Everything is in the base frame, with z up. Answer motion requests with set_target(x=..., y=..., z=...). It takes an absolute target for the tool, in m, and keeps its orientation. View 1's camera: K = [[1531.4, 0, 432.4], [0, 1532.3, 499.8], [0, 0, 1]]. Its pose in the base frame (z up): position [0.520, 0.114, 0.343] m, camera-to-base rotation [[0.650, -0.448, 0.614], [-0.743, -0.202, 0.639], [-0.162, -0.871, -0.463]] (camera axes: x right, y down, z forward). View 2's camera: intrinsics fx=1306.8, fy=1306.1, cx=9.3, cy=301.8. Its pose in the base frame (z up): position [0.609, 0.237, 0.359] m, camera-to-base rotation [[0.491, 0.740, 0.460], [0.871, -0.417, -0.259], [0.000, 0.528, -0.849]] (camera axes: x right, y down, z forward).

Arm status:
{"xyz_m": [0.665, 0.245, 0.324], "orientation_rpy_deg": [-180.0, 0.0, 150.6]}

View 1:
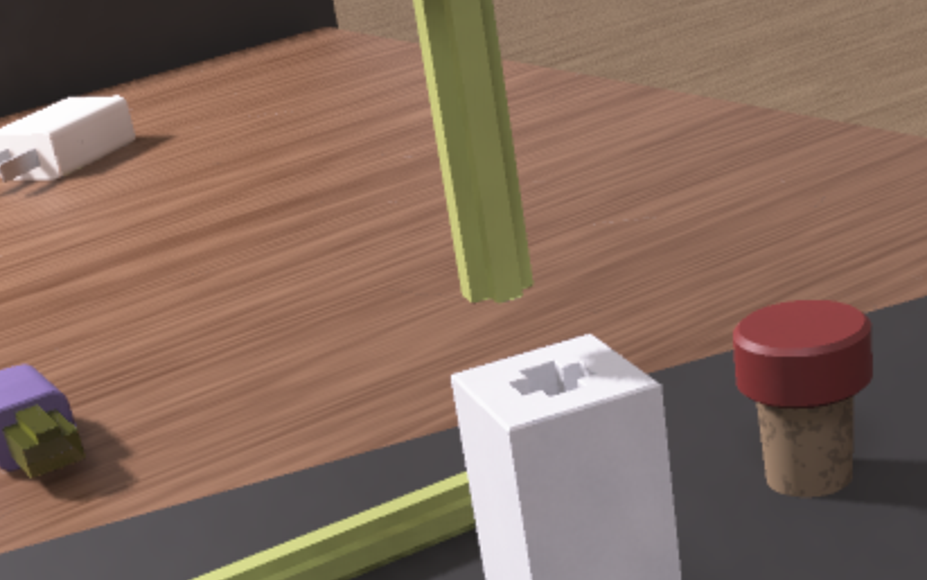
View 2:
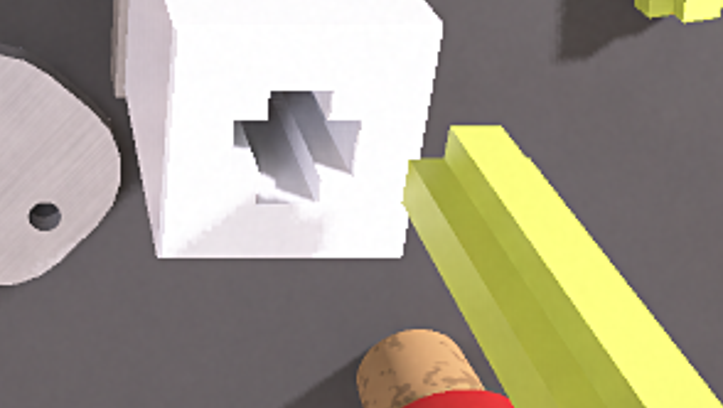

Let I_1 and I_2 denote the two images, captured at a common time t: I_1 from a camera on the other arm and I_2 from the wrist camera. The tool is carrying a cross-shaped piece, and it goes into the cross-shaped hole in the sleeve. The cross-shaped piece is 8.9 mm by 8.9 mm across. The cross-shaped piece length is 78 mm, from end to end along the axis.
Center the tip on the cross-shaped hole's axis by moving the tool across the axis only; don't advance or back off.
set_target(x=0.661, y=0.235, z=0.324)
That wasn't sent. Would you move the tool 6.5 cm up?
set_target(x=0.665, y=0.245, z=0.389)
